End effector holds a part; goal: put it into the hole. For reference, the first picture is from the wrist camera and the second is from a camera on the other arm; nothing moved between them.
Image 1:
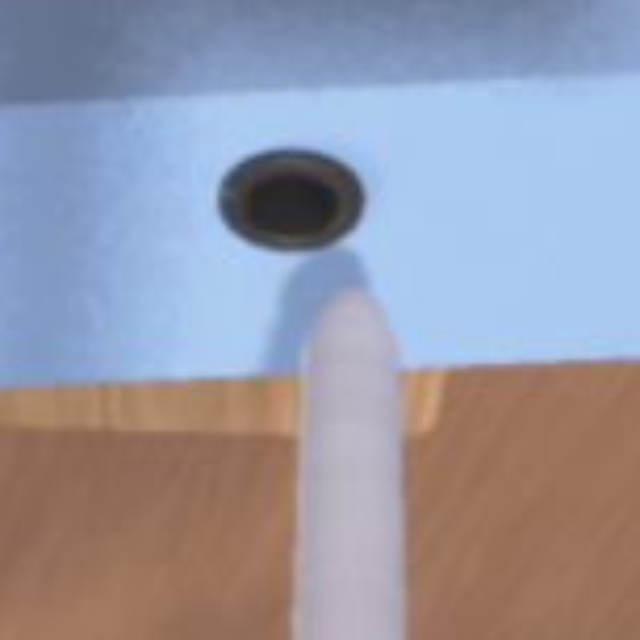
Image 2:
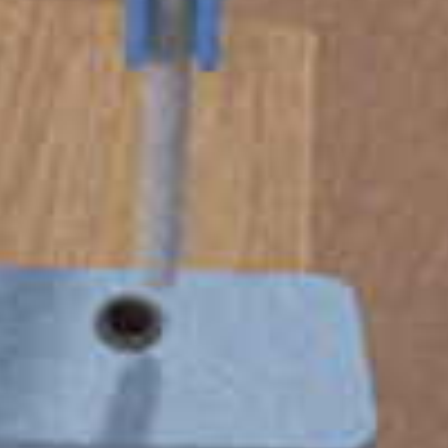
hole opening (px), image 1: (291, 209)
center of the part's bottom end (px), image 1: (350, 309)
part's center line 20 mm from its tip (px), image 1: (349, 510)
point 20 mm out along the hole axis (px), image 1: (288, 404)
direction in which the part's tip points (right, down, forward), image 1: [0.01, -0.63, 0.78]
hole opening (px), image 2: (129, 318)
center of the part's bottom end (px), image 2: (159, 280)
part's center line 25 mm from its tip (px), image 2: (164, 170)
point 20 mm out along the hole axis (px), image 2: (133, 243)
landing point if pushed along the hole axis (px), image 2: (156, 320)
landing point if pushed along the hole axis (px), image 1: (349, 208)

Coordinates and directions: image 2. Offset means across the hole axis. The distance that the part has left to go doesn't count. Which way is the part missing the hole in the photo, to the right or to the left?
It's missing it to the right.

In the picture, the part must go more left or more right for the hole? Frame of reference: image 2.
More left

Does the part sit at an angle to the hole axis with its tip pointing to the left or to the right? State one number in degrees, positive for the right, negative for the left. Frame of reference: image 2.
1

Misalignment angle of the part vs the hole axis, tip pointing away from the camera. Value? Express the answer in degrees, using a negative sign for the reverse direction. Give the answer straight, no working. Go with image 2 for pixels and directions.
-6
